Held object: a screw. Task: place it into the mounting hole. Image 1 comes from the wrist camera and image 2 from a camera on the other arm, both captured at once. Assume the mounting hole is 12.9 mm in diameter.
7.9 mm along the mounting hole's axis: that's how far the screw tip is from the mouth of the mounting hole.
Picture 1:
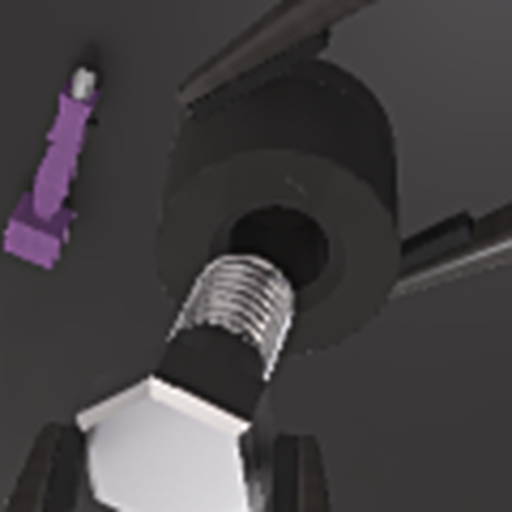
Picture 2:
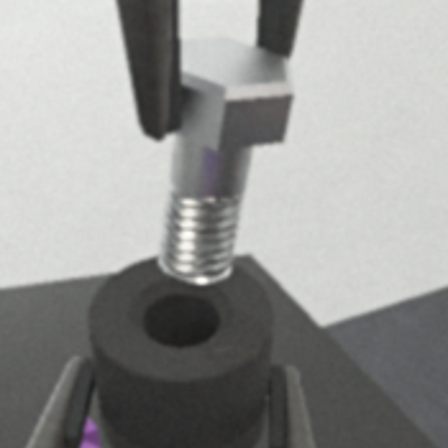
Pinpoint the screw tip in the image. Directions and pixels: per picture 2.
(194,264)
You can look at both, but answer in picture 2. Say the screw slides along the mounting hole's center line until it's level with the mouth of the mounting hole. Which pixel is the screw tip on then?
(194,301)
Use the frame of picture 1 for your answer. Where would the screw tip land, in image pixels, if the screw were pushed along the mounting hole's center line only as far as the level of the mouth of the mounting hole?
(250,257)
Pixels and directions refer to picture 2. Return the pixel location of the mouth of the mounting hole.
(181,311)
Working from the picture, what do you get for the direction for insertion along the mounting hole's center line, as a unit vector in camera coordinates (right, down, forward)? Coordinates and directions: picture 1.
[0.06, -0.63, 0.77]
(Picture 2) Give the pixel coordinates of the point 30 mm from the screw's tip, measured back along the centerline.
(223,85)
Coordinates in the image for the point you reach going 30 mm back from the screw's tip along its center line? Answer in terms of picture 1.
(176,449)
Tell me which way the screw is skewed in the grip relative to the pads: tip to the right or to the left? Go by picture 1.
Right
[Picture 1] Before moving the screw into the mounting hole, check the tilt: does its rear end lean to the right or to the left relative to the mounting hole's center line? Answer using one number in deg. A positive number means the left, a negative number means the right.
+12
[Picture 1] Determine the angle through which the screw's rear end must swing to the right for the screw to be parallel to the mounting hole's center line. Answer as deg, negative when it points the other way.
+12
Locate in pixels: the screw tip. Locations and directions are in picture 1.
(246,294)
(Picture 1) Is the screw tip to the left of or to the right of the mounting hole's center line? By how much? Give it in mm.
Left, 3 mm
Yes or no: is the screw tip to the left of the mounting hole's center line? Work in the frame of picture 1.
Yes
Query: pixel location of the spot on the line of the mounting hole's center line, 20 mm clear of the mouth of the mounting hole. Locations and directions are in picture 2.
(178,213)
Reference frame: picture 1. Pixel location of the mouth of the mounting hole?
(276,259)
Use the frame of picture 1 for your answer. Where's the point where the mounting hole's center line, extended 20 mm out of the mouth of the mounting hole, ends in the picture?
(270,356)
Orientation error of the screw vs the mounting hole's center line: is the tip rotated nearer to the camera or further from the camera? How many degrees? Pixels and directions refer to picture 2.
Nearer, 8°
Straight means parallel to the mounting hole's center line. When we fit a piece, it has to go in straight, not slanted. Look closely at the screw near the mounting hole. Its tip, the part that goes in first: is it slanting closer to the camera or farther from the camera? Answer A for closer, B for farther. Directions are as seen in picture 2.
A
